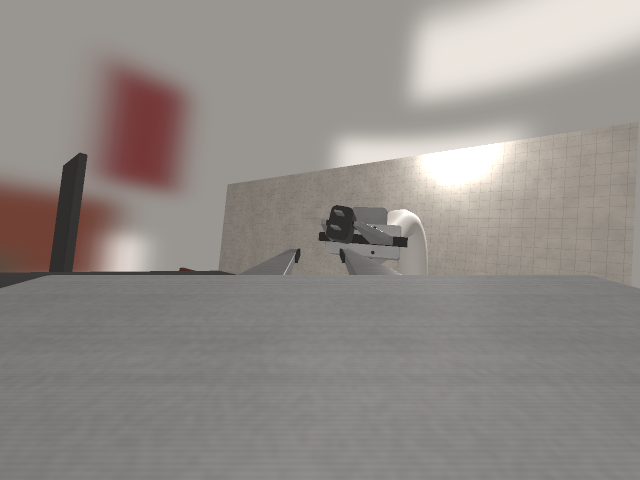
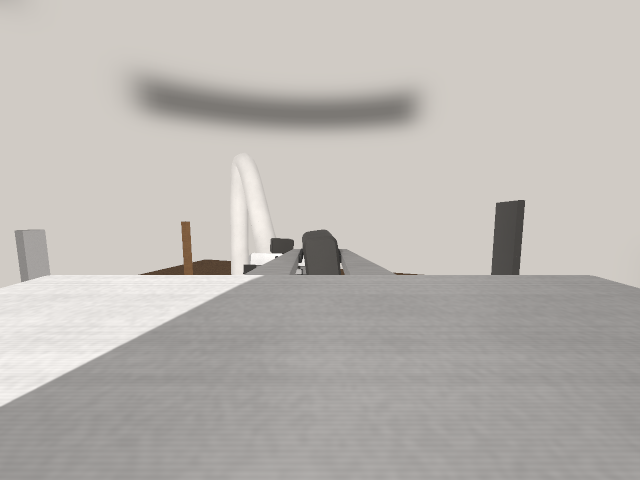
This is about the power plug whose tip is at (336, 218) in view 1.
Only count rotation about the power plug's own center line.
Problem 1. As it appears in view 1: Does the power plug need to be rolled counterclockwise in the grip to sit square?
Yes
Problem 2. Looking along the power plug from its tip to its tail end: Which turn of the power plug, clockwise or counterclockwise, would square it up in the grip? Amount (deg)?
Counterclockwise, 7°
